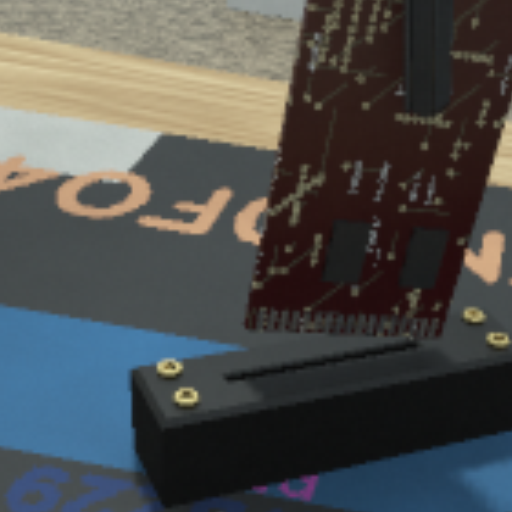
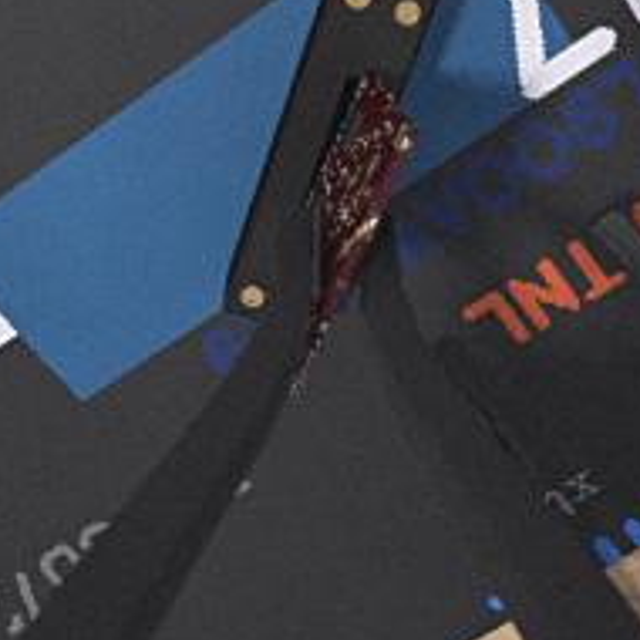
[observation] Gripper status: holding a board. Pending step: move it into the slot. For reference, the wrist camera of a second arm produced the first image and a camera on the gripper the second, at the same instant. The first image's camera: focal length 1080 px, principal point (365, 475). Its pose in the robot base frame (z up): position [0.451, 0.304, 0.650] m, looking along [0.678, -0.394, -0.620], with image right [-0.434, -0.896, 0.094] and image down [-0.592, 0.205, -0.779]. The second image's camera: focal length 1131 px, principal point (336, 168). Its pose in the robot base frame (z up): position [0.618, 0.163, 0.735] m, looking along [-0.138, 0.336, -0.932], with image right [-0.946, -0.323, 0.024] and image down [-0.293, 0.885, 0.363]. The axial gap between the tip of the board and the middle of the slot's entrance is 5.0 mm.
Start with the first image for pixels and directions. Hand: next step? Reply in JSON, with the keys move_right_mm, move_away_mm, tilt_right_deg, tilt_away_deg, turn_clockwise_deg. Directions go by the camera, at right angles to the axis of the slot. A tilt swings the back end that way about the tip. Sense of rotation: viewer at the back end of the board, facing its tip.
{"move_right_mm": -2.9, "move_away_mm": -1.3, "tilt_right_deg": -8, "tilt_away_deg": -6, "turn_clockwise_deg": -6}
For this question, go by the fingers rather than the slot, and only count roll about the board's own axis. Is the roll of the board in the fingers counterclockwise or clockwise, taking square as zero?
Clockwise
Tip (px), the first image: (345, 332)
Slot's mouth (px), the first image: (326, 359)
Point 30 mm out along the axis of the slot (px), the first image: (339, 197)
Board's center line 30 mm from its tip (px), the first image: (387, 163)
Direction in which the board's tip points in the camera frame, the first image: [-0.23, 0.82, 0.53]
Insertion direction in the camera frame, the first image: [-0.09, 0.78, 0.62]
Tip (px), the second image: (327, 167)
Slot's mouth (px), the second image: (320, 173)
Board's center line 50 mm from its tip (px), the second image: (344, 245)
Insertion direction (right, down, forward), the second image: [-0.02, -0.36, 0.93]
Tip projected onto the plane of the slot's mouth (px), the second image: (327, 157)
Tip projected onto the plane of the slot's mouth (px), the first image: (342, 357)
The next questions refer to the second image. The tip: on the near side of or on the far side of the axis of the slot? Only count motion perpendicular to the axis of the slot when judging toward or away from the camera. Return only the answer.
Near side
